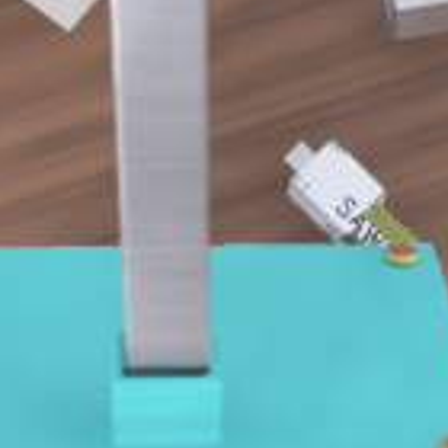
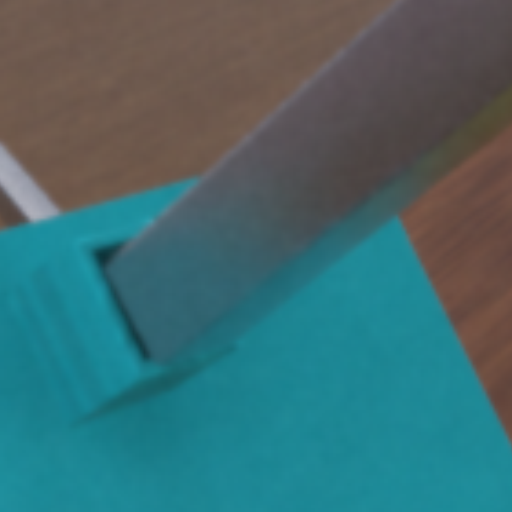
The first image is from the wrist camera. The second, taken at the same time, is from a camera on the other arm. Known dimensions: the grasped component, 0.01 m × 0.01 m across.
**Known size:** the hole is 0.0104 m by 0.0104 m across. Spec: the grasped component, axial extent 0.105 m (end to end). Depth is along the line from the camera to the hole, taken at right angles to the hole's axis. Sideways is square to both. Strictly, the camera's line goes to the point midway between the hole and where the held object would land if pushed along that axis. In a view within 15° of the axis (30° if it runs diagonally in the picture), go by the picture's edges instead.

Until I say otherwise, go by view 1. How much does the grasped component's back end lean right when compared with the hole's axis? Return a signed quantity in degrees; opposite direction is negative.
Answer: -0.7
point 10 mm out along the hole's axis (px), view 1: [165, 280]
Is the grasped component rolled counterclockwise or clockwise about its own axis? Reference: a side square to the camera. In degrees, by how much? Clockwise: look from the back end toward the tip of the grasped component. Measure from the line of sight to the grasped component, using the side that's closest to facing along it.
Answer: clockwise, 0.1°
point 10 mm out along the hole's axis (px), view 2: [230, 241]
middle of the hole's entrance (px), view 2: [161, 291]
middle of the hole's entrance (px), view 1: [166, 354]
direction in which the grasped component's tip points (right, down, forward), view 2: [-0.53, 0.39, 0.76]
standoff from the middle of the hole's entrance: 0.8 mm
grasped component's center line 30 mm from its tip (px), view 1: [161, 112]
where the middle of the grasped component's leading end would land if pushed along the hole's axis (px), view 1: [168, 348]
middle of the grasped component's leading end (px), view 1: [168, 343]
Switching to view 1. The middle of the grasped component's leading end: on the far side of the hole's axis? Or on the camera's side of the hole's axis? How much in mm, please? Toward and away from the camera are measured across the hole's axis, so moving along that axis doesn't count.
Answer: far side, 1.4 mm
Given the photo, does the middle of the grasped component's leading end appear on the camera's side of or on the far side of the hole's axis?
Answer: far side
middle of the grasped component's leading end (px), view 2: [171, 303]
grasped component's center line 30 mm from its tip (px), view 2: [394, 115]
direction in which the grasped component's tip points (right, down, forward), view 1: [0.00, 0.78, 0.62]
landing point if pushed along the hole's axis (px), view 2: [166, 307]
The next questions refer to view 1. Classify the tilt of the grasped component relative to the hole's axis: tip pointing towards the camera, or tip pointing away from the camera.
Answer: away
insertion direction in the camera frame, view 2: [-0.54, 0.33, 0.77]
